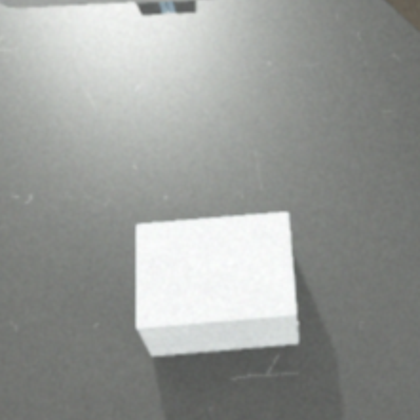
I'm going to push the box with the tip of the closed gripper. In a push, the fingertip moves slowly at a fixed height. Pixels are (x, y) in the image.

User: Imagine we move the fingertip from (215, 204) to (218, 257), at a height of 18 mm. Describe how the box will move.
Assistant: It slides along with almost no turn.
